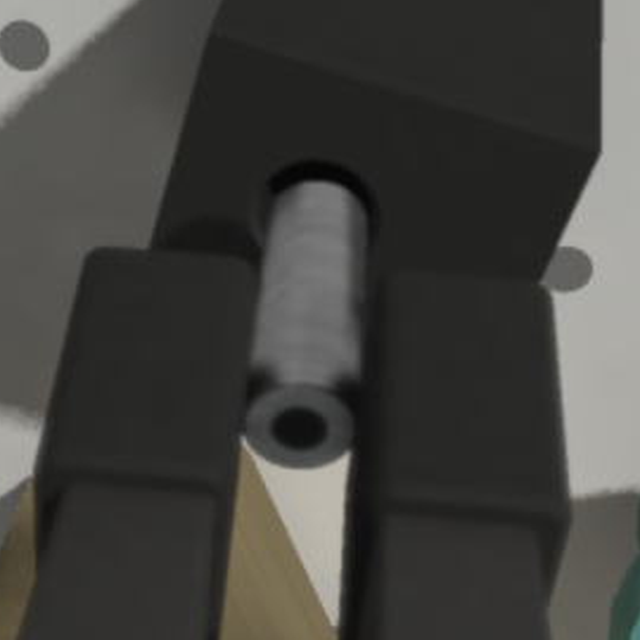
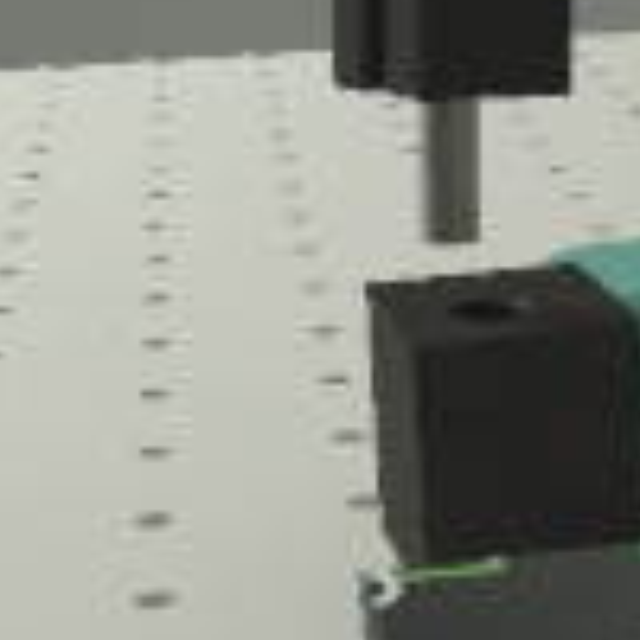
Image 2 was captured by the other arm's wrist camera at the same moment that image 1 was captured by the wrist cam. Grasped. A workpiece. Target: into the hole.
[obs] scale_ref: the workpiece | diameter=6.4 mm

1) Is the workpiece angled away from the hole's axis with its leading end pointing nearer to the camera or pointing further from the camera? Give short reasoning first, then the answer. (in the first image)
Leading end at (315, 225)
10 mm back along its center line: (308, 320)
If it were straight, that would be at (294, 309)
The difference has a component of 8.4 px further from the camera
At about 14.27 px/mm, that's 8.4 / 14.27 = 0.6 mm
Its back end leans asin(0.6 / 10) = 3° that way, so its leading end points nearer to the camera
Final answer: nearer
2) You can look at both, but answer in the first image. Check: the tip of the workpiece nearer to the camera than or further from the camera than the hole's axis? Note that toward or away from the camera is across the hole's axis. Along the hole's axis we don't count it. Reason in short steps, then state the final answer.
The first image: leading end at (315, 225), hole at (314, 217)
The second image: leading end at (450, 241), hole at (490, 309)
Let g be the gap along the axis, d the offset away from the first image's camera, and s the offset to the right in the first image
s ≈ 0.2 mm
In the first image it looks 0.5 mm out along the axis: 0.5 g + 0.87 d = 0.5
In the second image it looks 7.3 mm out along the axis: 0.96 g + 0.08 d + 0.25 s = 7.3
Solving: g = 7.9 mm, d = -4.0 mm
Final answer: nearer
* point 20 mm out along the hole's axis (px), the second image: (482, 123)
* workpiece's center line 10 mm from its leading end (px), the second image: (448, 145)
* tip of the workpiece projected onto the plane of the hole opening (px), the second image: (453, 313)
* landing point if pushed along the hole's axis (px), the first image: (330, 167)
